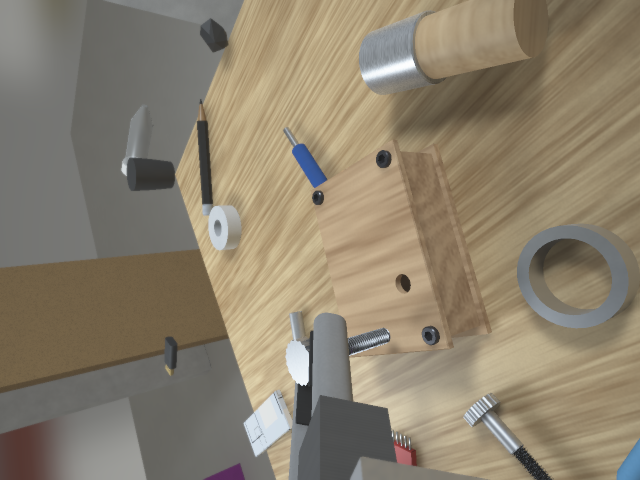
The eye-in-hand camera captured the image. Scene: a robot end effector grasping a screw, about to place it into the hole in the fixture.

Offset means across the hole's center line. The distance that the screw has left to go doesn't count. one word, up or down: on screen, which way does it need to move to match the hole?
up

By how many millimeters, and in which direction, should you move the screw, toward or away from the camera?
9.1 mm toward the camera

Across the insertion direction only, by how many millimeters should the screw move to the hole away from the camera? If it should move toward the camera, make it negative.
-9.1 mm
